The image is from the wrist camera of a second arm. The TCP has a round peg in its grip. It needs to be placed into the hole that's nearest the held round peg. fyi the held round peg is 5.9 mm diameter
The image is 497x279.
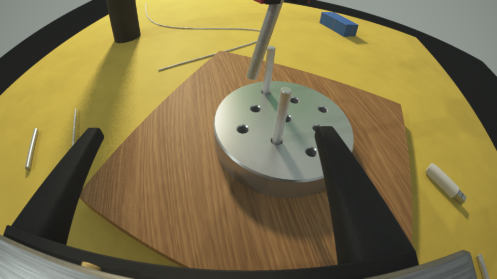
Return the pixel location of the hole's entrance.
(242, 129)
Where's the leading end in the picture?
(251, 77)
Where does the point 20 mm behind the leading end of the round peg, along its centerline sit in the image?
(262, 43)
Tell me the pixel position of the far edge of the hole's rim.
(243, 125)
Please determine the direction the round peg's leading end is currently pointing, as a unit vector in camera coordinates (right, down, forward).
[-0.27, 0.73, 0.63]
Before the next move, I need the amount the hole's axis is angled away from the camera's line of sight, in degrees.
45
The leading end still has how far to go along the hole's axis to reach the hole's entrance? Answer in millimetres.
40.2 mm
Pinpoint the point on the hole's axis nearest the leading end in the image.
(245, 75)
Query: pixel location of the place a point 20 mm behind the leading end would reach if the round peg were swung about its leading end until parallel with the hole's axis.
(253, 43)
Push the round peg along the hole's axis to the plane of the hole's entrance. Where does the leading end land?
(247, 131)
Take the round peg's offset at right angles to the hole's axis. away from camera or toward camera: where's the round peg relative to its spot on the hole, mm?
toward camera, 1.9 mm
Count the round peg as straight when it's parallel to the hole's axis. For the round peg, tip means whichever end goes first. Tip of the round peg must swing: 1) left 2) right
2
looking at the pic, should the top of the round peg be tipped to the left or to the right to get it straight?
left
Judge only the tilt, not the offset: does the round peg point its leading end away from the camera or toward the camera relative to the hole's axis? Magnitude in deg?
7 degrees toward
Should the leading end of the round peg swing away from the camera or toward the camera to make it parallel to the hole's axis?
away
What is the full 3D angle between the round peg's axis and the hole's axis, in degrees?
14
